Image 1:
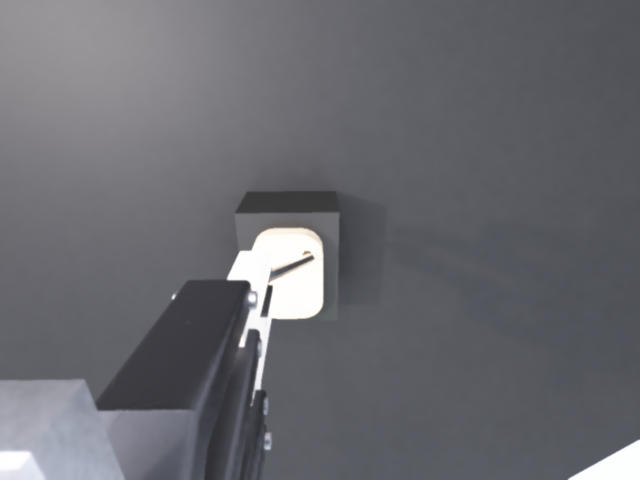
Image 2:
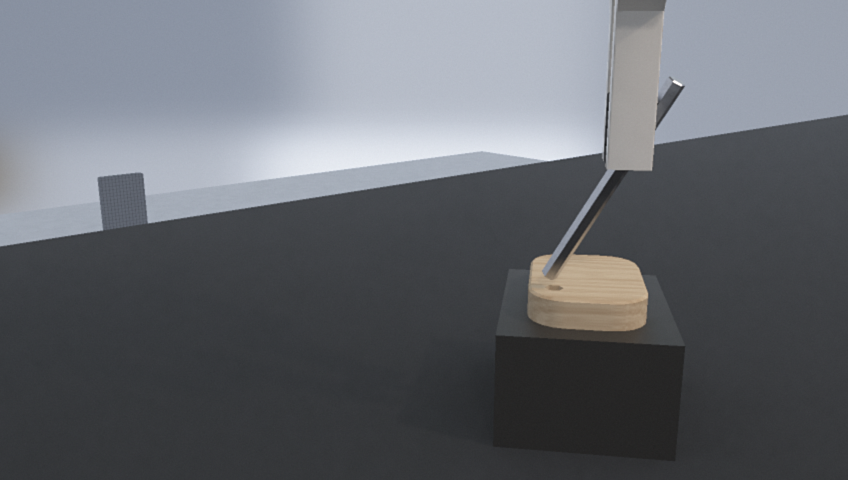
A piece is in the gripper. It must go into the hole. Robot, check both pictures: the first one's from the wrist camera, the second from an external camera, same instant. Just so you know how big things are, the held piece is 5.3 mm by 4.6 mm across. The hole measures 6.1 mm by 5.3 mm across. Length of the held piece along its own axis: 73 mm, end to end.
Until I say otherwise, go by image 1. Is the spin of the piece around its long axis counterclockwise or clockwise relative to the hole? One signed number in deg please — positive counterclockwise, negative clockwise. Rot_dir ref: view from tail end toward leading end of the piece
0

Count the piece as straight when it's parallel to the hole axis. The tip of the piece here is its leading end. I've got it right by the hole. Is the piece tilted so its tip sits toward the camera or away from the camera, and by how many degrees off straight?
Tip away from the camera, 14°

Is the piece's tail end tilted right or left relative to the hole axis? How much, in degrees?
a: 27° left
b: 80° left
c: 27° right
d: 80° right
a

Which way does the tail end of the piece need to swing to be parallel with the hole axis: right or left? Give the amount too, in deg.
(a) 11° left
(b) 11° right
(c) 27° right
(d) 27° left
c
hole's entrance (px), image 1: (307, 254)
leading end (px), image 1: (310, 258)
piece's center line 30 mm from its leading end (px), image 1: (279, 271)
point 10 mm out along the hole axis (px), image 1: (306, 264)
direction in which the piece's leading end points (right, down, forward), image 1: [0.44, -0.15, 0.88]
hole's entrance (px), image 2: (554, 287)
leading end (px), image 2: (548, 275)
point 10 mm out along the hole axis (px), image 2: (555, 258)
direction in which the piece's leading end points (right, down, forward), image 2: [-0.40, 0.76, 0.52]
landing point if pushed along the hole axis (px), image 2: (548, 287)
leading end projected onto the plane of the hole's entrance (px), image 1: (310, 254)
